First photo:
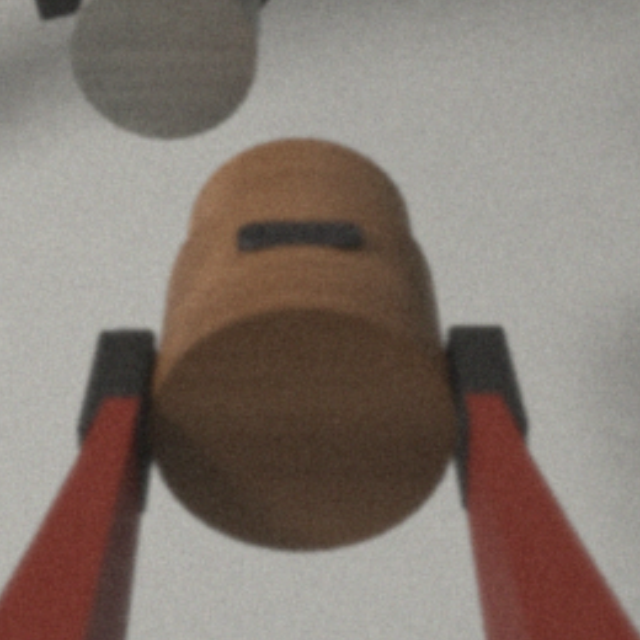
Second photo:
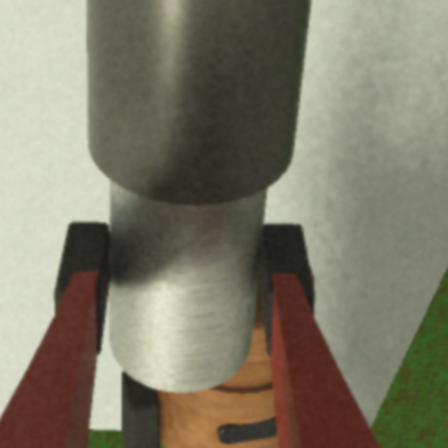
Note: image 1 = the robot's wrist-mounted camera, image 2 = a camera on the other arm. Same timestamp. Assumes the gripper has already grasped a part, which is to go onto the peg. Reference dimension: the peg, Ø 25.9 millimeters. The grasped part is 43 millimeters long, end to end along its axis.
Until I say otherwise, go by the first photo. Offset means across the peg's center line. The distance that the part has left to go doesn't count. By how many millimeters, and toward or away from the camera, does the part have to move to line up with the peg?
21.4 mm toward the camera.

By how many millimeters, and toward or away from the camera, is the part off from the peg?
21.4 mm away from the camera.

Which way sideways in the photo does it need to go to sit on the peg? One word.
left
